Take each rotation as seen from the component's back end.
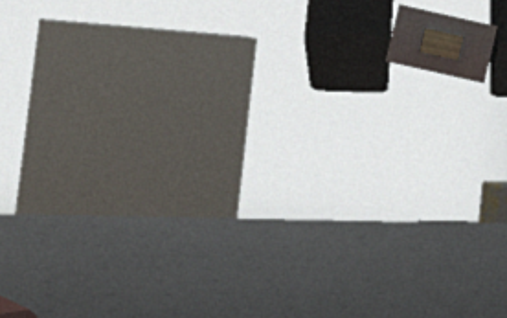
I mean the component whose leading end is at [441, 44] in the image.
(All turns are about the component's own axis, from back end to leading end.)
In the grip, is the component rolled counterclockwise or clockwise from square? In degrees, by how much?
counterclockwise, 10°

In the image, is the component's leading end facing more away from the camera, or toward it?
toward

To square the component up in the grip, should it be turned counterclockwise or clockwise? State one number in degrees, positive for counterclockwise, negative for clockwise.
-10
